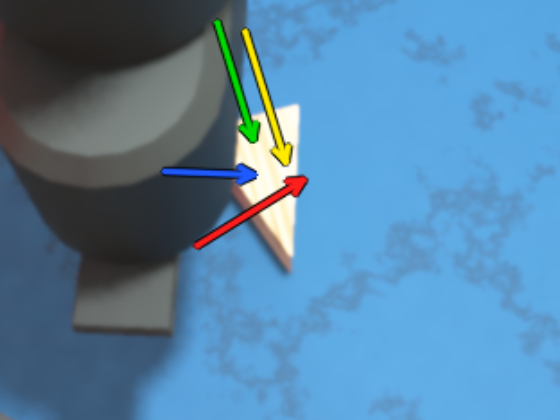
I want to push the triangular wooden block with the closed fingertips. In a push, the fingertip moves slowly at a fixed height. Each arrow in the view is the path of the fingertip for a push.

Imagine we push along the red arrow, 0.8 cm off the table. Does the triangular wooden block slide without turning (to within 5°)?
No
